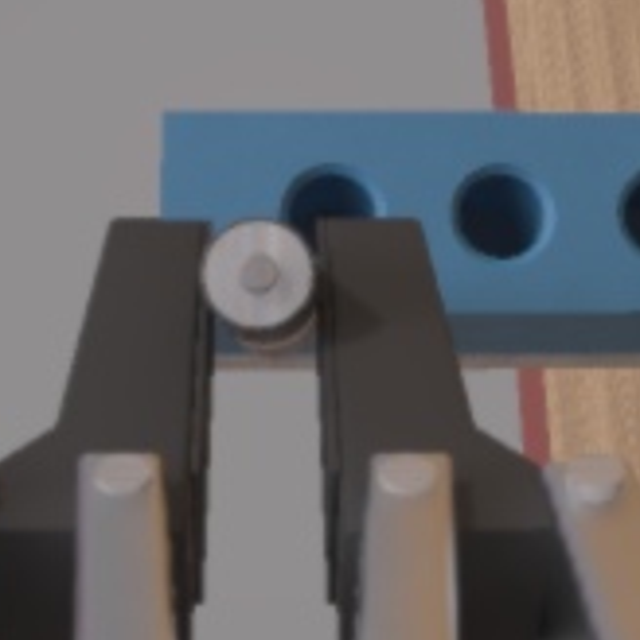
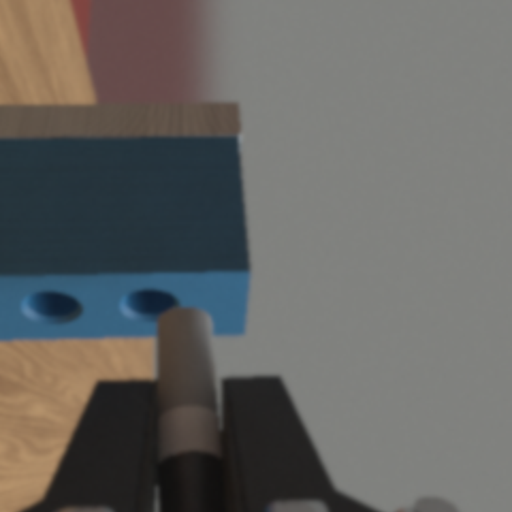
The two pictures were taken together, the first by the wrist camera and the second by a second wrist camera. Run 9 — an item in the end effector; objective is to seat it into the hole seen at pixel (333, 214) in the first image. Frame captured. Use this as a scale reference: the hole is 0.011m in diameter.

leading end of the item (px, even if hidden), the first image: [272, 312]
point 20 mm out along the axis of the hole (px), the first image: [339, 176]
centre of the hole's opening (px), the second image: [150, 306]
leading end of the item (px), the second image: [184, 322]
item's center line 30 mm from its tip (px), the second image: [191, 490]
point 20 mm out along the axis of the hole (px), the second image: [146, 398]
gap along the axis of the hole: 12 mm
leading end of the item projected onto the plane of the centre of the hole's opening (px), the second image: [183, 267]
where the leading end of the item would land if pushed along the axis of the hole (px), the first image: [272, 328]

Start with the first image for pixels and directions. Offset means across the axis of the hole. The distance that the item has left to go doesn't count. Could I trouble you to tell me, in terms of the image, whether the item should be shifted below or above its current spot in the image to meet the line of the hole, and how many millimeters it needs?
Above, 14 mm

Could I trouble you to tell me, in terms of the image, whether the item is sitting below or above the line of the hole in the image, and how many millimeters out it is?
Below, 14 mm

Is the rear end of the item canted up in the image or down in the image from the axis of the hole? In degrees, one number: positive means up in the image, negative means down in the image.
-5

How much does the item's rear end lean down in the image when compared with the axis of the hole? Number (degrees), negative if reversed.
5

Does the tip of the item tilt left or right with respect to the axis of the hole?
right

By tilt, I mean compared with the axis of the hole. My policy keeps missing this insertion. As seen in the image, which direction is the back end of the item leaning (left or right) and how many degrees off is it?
Left, 2 degrees

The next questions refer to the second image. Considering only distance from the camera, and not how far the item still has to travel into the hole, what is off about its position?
It is too close to the camera
